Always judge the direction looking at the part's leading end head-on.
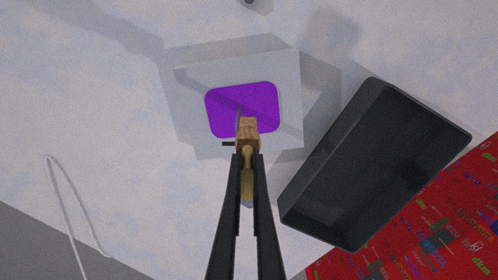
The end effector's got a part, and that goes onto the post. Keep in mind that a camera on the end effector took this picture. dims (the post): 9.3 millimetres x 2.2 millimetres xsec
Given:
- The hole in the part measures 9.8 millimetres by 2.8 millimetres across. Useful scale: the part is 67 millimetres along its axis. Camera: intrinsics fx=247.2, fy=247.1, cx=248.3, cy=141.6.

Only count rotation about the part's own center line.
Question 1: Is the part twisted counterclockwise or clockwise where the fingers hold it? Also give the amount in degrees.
0°
